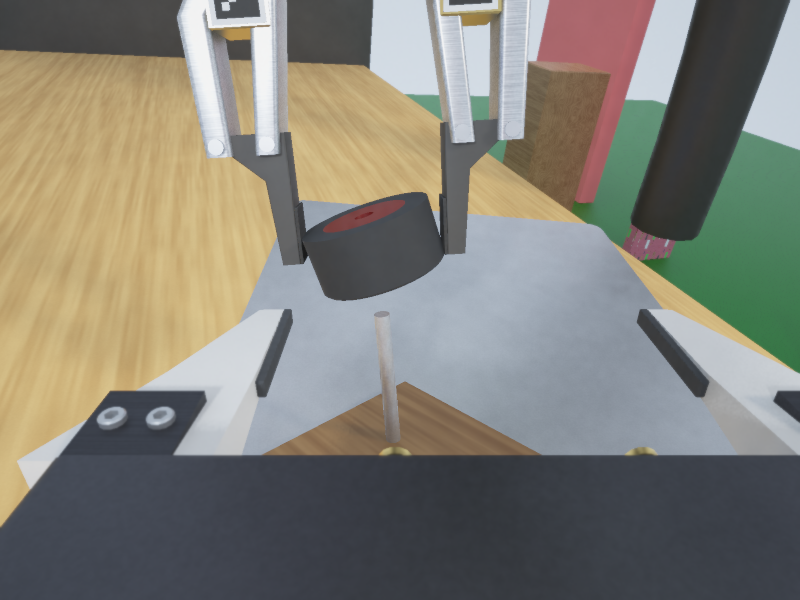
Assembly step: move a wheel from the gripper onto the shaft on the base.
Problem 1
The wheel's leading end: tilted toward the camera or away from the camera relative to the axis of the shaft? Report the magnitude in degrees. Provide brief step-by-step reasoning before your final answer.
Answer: If it were straight, the wheel would be seen about 71° from end-on
It's seen about 73° from end-on
Its rear end leans 73 - 71 = 2° away from the camera, so its leading end points toward the camera
=> toward, 2°

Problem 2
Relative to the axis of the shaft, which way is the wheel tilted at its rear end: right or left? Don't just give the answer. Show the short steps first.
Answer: Leading end at [384, 272]
20 mm back along its center line: [364, 217]
If it were straight, that would be at [379, 214]
The difference has a component of 14.7 px left
At about 3.05 px/mm, that's 14.7 / 3.05 = 4.8 mm
Its rear end leans asin(4.8 / 20) = 14° that way, so its leading end points right
=> left

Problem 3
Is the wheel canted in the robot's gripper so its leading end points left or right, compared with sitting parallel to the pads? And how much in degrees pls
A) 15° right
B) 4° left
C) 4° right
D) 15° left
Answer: A

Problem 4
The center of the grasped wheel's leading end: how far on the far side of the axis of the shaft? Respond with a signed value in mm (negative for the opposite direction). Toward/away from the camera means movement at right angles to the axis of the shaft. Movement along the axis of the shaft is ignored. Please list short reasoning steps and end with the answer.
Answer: Leading end at [384, 272], shaft at [381, 314]
Gap along the axis ≈ 13.0 mm
Pushed straight on, it lands at [387, 307]
Its miss has a component of 6.5 px away from the camera
Scale that way ≈ 1.13 px/mm
Offset = 6.5 / 1.13 = 5.8 mm
=> 5.8
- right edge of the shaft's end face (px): [389, 313]
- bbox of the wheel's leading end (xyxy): [324, 246, 444, 301]
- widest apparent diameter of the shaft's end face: 16 px
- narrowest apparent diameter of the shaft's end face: 6 px
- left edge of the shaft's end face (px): [373, 314]
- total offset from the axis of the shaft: 6.1 mm
